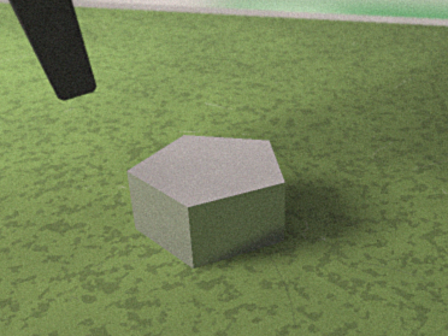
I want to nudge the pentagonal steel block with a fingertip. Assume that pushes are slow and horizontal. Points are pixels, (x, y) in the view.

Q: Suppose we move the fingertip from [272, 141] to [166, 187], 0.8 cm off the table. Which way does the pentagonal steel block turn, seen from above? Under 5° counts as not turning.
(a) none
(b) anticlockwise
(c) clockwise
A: b
